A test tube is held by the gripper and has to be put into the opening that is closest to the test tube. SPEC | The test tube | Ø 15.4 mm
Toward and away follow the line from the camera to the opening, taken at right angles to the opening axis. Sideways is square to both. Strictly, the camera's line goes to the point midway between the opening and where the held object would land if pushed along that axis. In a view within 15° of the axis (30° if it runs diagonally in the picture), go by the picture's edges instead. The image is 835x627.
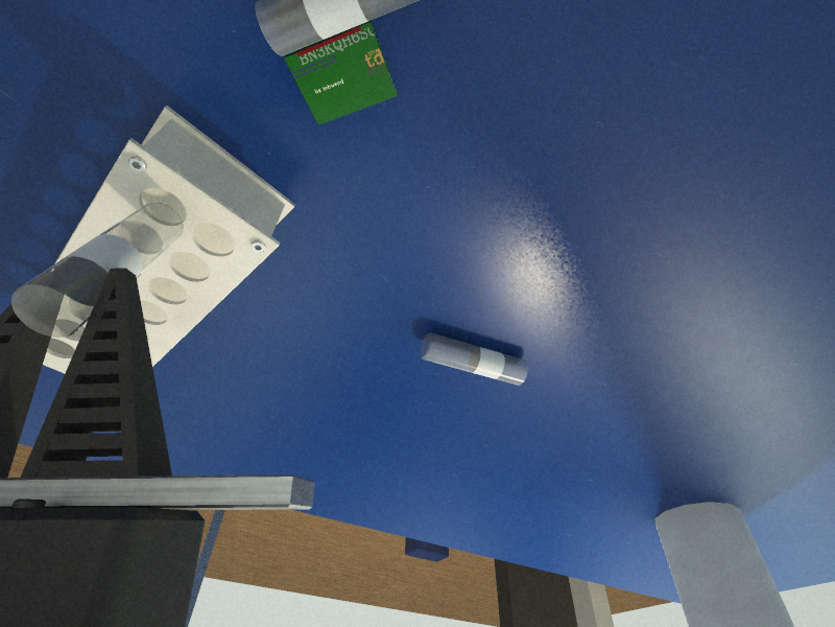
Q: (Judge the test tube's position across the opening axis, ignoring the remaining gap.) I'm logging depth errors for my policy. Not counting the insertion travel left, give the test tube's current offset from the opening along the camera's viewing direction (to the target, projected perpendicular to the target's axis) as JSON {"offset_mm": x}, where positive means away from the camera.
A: {"offset_mm": 2.0}
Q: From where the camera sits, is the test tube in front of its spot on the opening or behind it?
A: behind
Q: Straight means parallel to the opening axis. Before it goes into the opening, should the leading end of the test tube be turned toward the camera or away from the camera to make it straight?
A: toward
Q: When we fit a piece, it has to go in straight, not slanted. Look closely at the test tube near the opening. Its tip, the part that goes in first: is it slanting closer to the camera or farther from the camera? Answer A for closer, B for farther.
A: B
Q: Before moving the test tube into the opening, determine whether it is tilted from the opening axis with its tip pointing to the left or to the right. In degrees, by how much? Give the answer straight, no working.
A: right, 7.8 deg
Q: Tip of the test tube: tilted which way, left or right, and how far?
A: 7.8° to the right
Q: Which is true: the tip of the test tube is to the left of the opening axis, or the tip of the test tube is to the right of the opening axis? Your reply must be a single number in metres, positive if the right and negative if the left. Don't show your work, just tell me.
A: 0.0026
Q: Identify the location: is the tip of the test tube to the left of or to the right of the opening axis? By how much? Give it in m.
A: right, 0.0026 m
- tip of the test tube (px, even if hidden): (162, 221)
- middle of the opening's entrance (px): (163, 207)
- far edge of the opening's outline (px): (153, 220)
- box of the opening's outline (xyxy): [139, 187, 186, 225]
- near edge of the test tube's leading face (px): (172, 209)
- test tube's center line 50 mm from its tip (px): (74, 289)
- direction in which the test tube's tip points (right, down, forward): [-0.03, -0.52, 0.85]
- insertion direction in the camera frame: [0.02, -0.71, 0.71]
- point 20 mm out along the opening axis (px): (137, 240)
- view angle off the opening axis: 43.7 deg
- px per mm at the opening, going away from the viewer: 2.0
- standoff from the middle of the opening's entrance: 0.0043 m
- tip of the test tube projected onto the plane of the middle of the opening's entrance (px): (167, 215)
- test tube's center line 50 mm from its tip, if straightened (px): (86, 323)
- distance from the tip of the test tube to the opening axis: 0.0033 m
